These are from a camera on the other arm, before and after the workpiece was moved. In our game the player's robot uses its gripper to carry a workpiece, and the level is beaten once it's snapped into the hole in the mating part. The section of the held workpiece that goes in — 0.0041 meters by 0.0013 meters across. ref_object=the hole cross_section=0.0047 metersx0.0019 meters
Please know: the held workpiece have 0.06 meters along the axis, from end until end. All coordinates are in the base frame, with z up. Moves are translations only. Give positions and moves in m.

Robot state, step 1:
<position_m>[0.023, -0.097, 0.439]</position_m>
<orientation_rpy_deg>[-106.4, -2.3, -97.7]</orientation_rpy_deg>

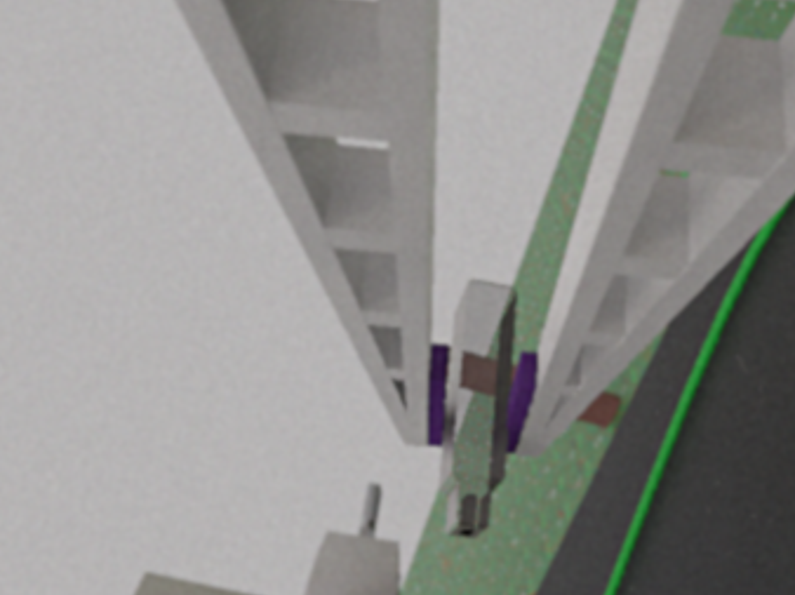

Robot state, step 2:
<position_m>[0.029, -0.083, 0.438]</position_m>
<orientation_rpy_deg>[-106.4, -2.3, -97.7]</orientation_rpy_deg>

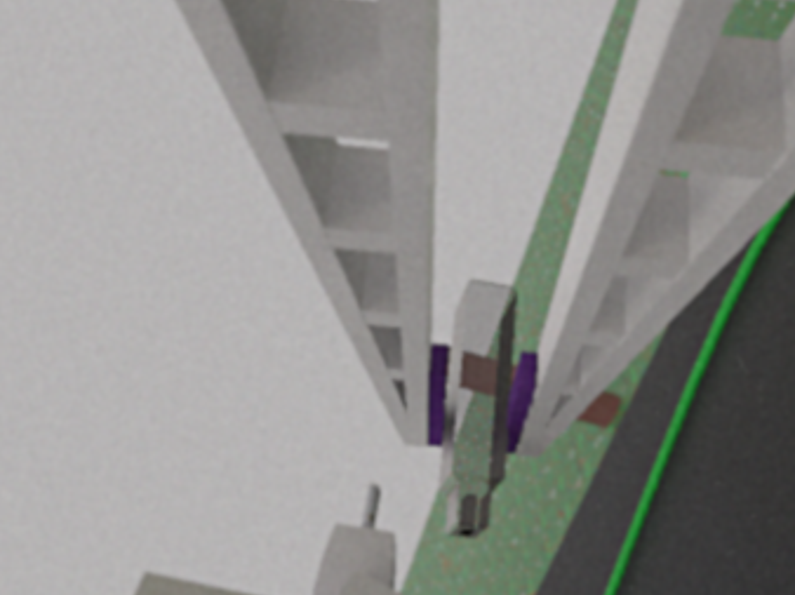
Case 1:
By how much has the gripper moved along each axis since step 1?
[0.006, 0.014, -0.001]
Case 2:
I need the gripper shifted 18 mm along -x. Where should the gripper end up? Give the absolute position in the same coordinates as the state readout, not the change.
[0.011, -0.083, 0.438]
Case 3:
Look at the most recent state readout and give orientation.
[-106.4, -2.3, -97.7]
